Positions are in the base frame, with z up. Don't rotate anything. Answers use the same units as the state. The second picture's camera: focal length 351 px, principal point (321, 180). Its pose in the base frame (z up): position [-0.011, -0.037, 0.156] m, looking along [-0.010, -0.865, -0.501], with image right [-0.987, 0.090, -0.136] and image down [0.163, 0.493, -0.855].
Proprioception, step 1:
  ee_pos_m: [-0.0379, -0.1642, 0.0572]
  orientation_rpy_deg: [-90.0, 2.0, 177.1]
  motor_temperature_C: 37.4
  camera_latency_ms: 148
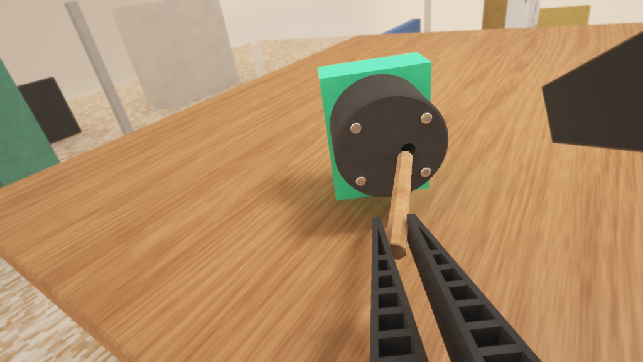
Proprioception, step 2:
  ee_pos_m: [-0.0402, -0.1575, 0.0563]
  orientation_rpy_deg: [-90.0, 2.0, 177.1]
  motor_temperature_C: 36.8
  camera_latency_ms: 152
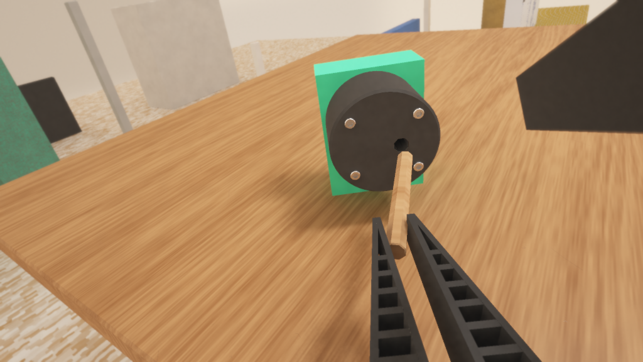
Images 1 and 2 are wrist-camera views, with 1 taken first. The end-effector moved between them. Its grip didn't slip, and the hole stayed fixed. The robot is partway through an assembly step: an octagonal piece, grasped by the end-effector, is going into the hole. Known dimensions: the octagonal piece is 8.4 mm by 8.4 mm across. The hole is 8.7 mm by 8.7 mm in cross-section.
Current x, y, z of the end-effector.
[-0.0402, -0.1575, 0.0563]
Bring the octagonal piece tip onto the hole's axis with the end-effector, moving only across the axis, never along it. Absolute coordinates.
[-0.0401, -0.1575, 0.0603]
